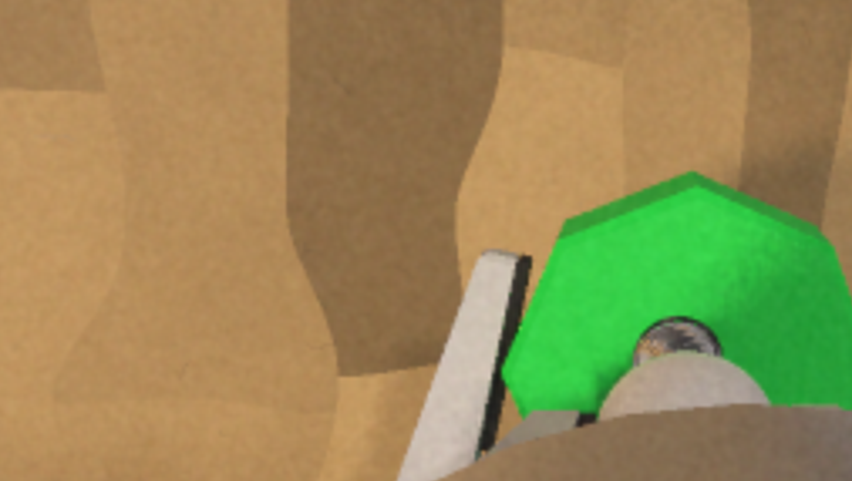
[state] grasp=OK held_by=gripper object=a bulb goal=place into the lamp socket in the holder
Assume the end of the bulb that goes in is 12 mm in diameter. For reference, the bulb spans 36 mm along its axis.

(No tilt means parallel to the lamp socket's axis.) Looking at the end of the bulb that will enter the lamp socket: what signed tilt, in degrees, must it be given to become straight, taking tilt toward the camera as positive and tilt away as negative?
-5.5°
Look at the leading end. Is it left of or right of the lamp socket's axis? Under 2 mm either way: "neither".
neither
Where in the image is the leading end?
(676, 360)
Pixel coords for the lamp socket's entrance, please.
(677, 359)
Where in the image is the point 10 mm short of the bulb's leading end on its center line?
(680, 390)
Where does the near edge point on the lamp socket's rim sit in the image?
(673, 316)
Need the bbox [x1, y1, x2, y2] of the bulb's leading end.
[634, 321, 719, 398]
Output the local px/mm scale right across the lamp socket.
7.3
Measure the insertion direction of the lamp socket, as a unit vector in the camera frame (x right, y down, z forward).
[0.00, -0.29, 0.96]
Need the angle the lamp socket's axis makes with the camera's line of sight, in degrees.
16.8
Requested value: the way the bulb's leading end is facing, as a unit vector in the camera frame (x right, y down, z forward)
[-0.02, -0.38, 0.92]
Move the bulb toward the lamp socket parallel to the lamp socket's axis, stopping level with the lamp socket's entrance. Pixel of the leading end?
(676, 359)
